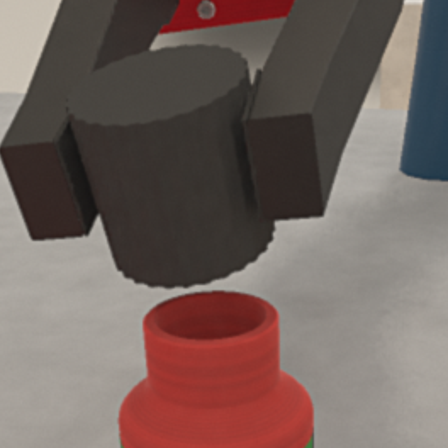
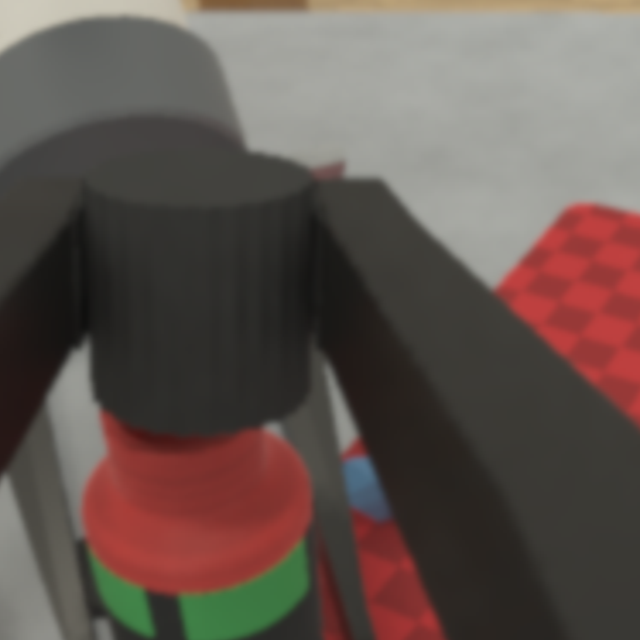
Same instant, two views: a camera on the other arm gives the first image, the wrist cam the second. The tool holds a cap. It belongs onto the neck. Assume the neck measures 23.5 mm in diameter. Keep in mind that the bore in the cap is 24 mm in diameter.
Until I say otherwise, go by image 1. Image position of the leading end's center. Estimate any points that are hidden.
(193,240)
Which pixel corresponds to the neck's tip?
(210,315)
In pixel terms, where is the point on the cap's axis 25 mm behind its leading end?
(161,106)
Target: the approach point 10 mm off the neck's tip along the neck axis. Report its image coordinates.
(207,260)
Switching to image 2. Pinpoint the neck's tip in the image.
(179,402)
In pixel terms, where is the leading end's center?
(200,387)
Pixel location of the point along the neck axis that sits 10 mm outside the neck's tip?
(170,346)
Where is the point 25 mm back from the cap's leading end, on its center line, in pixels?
(198,205)
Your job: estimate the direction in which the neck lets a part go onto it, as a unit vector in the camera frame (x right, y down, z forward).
[0.10, 0.91, 0.40]
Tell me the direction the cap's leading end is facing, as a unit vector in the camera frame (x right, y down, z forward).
[0.00, 0.98, 0.18]
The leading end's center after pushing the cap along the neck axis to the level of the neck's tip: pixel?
(209,443)
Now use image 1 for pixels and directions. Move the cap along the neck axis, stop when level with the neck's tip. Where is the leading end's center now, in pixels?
(196,293)
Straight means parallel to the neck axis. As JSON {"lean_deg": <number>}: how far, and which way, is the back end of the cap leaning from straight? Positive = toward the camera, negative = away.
{"lean_deg": 12}
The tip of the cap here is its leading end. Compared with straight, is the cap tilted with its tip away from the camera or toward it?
It's tilted with its tip away from the camera.
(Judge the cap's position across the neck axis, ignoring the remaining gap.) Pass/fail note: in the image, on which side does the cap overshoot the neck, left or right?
Left
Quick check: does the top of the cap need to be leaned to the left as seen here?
No.
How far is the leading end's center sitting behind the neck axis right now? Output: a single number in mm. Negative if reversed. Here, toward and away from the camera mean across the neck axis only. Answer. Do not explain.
10
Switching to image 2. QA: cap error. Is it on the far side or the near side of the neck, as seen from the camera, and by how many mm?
Near side, 10 mm
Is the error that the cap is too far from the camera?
No
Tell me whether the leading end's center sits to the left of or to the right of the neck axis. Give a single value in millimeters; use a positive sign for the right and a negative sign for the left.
3
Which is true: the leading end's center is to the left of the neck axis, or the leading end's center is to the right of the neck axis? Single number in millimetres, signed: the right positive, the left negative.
3
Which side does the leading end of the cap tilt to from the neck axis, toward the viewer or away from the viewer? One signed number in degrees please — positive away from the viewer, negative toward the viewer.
-13
